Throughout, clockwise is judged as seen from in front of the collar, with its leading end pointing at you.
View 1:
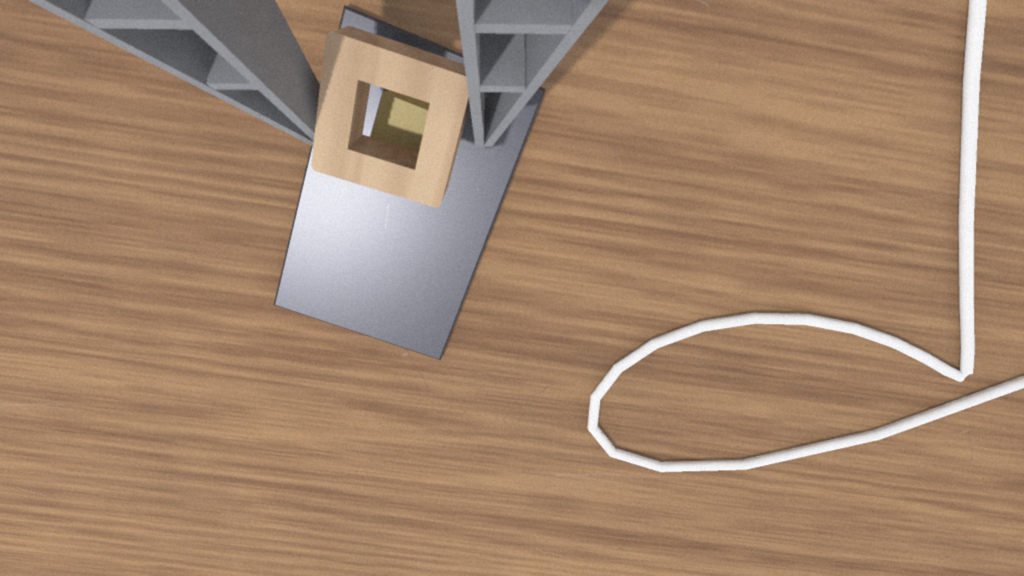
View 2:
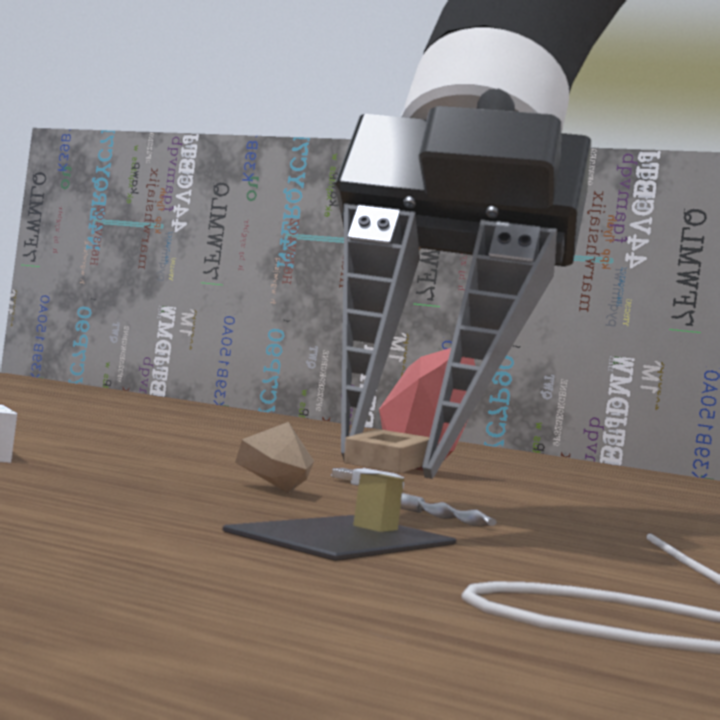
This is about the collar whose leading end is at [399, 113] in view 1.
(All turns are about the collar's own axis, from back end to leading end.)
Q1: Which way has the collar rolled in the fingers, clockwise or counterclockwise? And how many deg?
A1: 16 deg counterclockwise
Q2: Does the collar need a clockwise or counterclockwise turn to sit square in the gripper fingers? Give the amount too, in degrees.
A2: 16 deg clockwise
